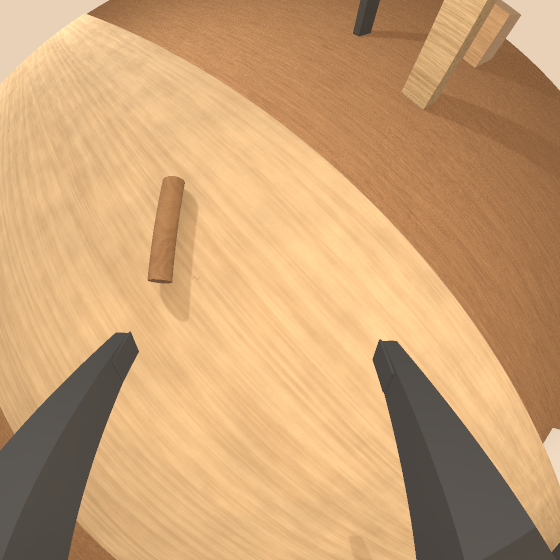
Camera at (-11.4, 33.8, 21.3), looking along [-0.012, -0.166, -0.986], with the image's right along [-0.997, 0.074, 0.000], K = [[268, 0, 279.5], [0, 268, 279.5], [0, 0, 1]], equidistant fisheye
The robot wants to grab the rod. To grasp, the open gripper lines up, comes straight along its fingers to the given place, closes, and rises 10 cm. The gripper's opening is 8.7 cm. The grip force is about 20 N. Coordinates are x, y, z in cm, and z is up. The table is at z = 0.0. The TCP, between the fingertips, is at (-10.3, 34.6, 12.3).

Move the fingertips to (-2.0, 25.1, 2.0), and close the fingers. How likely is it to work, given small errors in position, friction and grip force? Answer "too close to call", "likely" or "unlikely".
too close to call

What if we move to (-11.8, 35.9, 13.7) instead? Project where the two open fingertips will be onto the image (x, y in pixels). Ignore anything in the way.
(156, 387) and (433, 387)

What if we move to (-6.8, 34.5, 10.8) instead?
(91, 337) and (275, 353)

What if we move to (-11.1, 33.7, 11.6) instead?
(160, 317) and (385, 321)

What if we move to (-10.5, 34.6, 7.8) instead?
(180, 337) and (347, 341)

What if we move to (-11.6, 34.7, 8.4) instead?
(197, 340) and (371, 342)

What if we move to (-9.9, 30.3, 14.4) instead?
(98, 215) and (366, 210)

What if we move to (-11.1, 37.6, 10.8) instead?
(175, 411) and (383, 414)

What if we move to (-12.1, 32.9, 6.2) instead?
(214, 307) and (364, 309)
